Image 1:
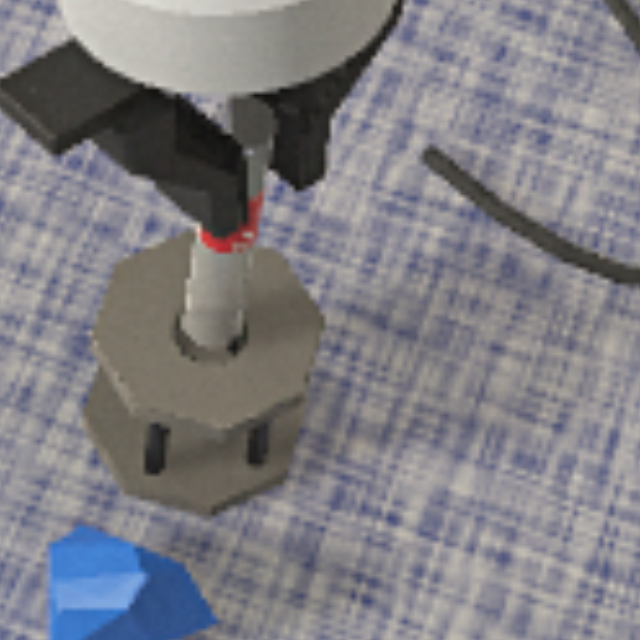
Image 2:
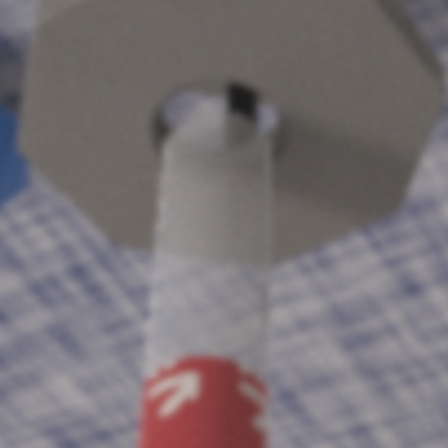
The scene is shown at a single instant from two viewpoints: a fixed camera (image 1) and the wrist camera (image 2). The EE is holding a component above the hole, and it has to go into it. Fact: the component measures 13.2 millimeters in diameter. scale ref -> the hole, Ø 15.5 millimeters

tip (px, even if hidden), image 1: (211, 326)
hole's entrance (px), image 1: (210, 332)
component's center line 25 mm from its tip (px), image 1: (221, 266)
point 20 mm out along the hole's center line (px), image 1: (218, 285)
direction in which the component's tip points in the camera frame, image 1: [-0.08, 0.60, 0.80]
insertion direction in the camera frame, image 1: [-0.08, 0.60, 0.80]
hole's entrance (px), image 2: (219, 132)
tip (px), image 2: (218, 146)
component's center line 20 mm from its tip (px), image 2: (212, 261)
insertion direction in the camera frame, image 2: [0.03, -0.69, 0.73]
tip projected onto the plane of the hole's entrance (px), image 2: (219, 132)
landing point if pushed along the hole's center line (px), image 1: (210, 332)

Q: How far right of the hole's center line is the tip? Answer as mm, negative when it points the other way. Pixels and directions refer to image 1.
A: 0.0

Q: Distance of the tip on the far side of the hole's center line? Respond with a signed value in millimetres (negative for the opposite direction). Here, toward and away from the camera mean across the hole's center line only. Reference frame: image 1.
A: 0.0

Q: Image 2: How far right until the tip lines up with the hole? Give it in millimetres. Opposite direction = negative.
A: 0.0

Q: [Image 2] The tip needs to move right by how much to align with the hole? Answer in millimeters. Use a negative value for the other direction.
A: 0.0
